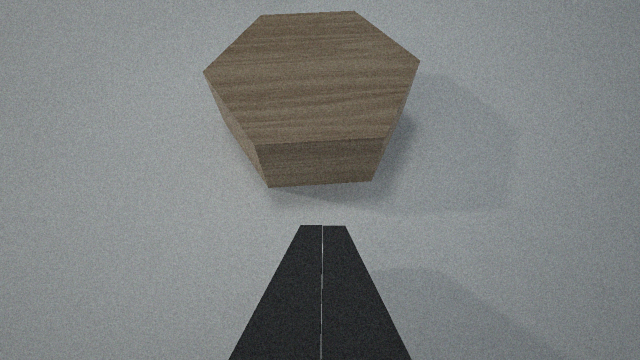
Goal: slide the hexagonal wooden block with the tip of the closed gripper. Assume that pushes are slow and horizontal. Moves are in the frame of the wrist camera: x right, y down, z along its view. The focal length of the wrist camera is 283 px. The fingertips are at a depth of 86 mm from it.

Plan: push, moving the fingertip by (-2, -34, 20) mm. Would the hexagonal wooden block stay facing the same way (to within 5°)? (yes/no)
yes

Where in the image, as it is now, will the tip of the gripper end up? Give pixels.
(317, 137)

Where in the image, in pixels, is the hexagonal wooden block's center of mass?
(313, 94)

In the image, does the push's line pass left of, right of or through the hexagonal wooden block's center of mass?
Through it
